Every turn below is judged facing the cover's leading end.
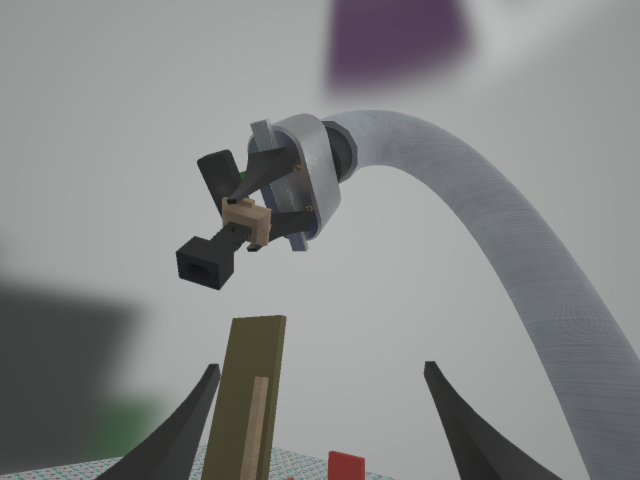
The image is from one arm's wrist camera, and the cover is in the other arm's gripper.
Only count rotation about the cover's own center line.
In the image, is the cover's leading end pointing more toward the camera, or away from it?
Toward
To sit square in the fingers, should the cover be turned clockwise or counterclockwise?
Counterclockwise
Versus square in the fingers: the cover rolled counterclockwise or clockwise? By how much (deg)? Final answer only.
24° clockwise
